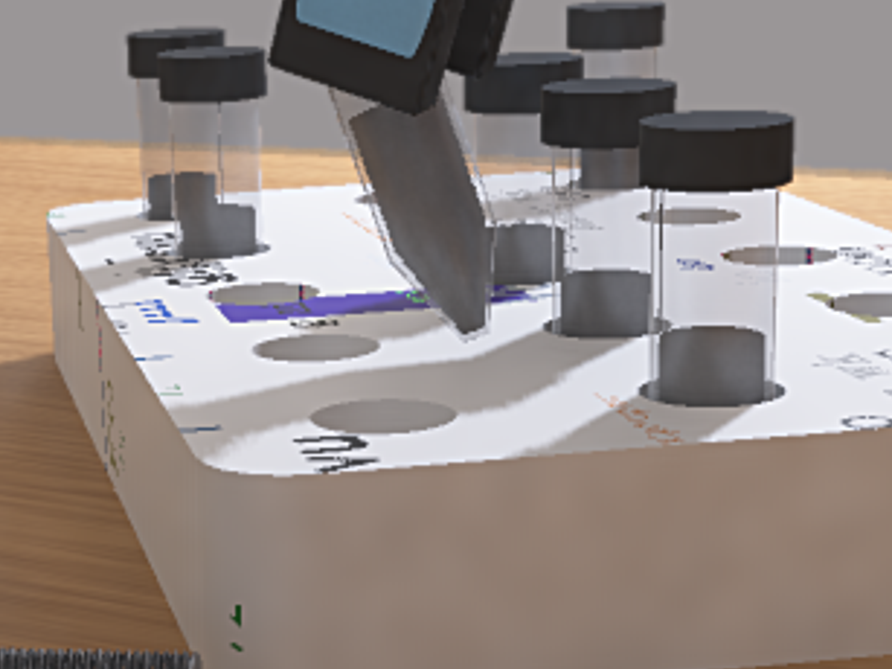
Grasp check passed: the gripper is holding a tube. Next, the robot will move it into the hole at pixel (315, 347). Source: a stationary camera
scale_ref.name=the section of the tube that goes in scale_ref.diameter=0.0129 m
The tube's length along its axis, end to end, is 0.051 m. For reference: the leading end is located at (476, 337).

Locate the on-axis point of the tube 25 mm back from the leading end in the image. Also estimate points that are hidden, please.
(402, 130)

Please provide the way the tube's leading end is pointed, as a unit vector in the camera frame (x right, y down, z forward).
[0.34, 0.94, 0.05]

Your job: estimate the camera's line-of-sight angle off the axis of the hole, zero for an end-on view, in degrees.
78 degrees

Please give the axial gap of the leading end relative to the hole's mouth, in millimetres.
2 mm

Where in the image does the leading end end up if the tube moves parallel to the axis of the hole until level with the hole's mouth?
(476, 356)

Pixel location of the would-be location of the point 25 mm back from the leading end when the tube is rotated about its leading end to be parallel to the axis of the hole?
(474, 117)

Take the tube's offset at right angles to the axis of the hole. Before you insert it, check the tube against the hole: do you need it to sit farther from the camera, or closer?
Farther

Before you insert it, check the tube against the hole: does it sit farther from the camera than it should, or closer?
Closer

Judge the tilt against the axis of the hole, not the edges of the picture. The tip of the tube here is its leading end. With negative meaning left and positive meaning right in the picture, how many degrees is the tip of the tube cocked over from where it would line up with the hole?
18°

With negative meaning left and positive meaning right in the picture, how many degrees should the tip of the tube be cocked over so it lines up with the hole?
-18°

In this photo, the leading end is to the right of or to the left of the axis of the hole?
Right

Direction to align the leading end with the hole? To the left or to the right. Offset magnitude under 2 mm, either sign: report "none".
Left

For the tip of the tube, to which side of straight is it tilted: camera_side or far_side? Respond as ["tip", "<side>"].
["tip", "camera_side"]

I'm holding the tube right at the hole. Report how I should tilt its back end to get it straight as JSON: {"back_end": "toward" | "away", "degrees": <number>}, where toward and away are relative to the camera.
{"back_end": "toward", "degrees": 12}
